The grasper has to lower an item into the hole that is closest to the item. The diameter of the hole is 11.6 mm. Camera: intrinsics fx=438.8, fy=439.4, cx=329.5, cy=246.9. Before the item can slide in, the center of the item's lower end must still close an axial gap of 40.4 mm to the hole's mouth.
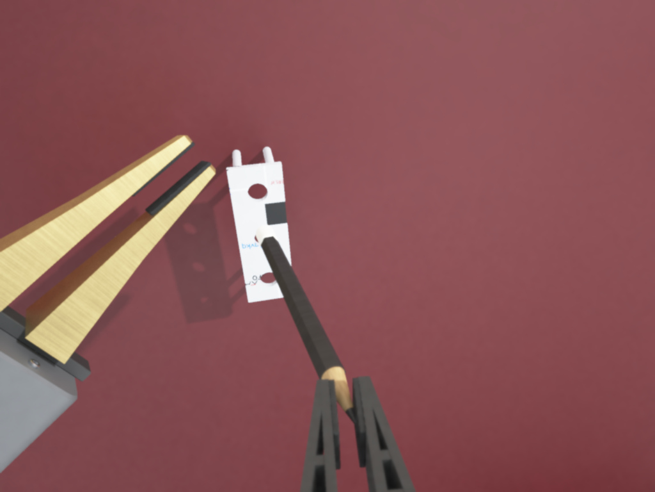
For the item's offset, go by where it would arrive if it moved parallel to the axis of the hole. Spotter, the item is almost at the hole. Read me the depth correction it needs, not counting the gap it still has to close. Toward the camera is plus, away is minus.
+3.7 mm
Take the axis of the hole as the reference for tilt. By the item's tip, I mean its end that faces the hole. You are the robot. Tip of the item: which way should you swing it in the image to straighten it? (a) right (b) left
a
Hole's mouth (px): [257, 192]
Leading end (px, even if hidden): [264, 232]
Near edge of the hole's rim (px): [256, 183]
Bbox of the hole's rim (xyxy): [247, 183, 267, 201]
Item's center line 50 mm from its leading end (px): [291, 288]
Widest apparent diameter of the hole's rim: 20 px
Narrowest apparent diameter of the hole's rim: 19 px
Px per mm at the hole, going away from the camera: 1.6
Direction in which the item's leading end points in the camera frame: [-0.34, -0.49, 0.80]
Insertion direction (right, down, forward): [-0.20, -0.51, 0.84]
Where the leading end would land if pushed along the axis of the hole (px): [258, 198]
